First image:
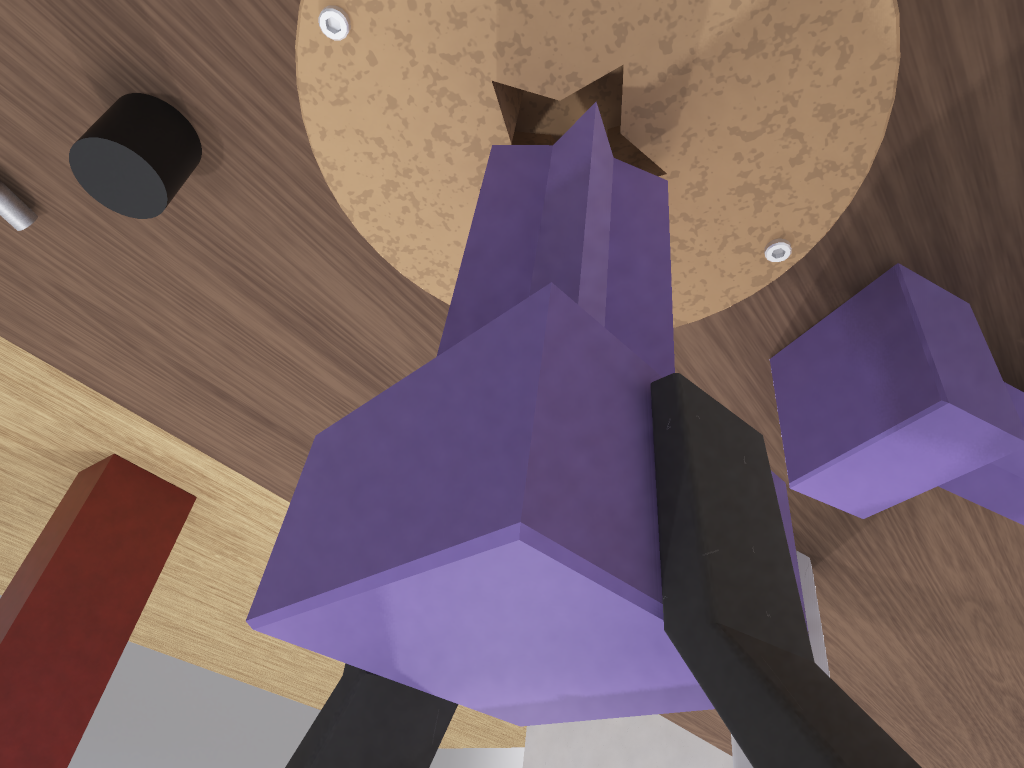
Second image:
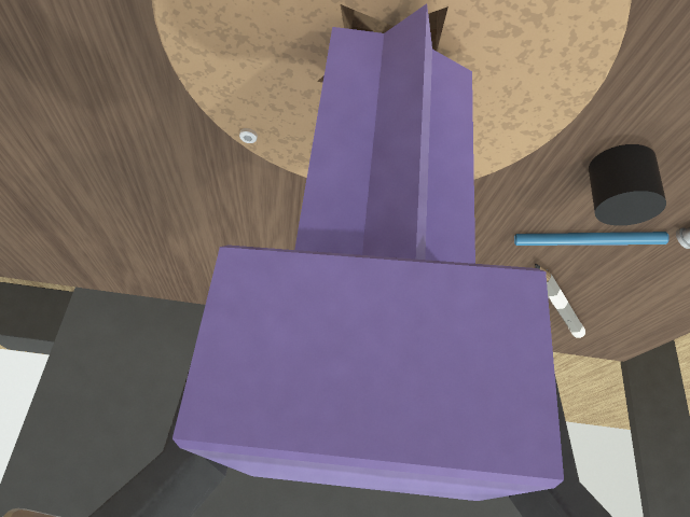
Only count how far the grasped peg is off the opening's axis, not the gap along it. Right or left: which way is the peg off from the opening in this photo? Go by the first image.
It's off to the right.

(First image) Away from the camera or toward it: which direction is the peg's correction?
Toward the camera.

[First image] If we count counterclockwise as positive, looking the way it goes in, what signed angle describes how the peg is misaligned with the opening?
17°

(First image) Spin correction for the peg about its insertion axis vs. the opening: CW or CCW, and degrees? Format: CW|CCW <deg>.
CW 17
